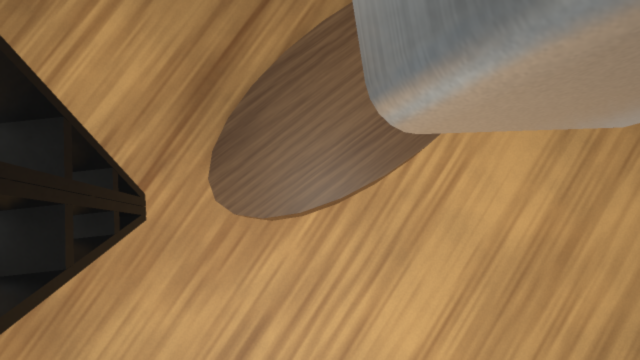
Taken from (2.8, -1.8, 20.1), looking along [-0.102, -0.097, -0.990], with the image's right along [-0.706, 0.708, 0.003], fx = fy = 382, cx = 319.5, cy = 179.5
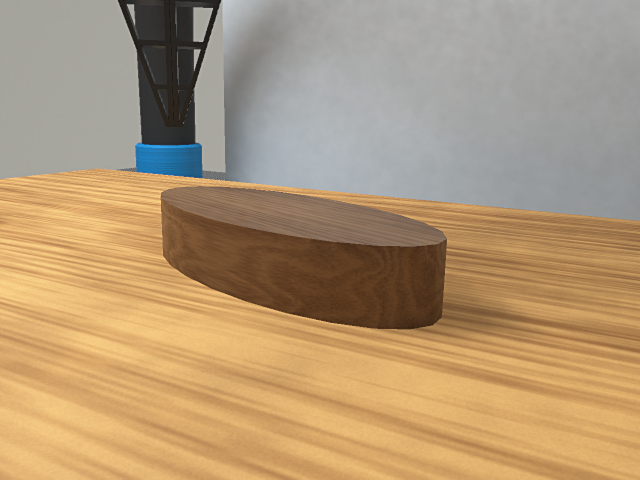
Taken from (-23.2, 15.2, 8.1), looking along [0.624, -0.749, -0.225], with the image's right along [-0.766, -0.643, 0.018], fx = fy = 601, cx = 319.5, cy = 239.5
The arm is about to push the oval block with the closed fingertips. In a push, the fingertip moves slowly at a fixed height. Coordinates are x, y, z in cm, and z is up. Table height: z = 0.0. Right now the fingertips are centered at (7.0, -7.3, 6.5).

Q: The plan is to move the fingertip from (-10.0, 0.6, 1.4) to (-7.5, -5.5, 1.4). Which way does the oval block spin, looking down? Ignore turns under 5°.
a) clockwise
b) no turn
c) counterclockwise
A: c
